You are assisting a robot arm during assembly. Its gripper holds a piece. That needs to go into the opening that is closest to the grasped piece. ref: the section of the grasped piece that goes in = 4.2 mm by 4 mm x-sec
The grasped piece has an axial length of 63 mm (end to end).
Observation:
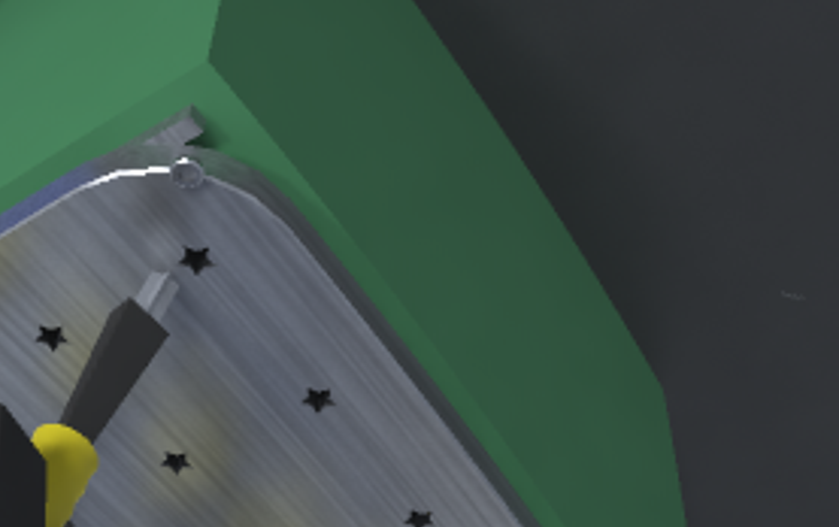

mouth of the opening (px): (196, 260)
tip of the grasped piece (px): (164, 281)
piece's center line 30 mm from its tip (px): (82, 422)

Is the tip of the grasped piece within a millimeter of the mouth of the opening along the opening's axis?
yes
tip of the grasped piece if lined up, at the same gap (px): (195, 263)
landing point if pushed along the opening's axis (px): (165, 277)
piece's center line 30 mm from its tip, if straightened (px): (130, 436)

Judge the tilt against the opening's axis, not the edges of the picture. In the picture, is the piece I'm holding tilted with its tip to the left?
No

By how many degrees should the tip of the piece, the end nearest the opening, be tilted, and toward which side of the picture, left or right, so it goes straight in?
12° to the left

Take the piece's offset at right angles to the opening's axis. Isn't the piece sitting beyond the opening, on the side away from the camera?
Yes

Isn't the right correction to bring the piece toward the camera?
Yes

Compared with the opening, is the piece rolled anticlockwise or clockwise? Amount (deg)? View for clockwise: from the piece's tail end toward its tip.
Can't tell exactly from this view: probably between 8° anticlockwise and 37° anticlockwise. A closer look or another angle would help.
